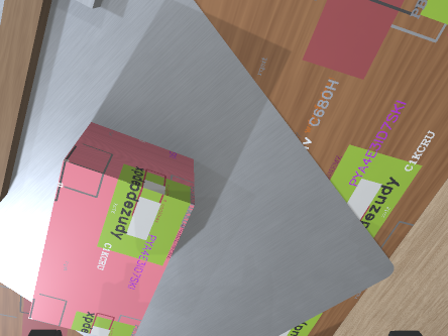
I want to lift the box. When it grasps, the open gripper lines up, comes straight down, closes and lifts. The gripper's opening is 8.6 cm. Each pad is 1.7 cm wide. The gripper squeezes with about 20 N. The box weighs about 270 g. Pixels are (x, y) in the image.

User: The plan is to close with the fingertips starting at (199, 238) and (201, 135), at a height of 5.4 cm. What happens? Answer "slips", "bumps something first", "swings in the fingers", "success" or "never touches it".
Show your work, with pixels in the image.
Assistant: Way in: clear.
The fingers overlap it by 2.4 cm from their tips.
They meet a corner or a slope.
That's too steep for friction to hold.
Answer: slips
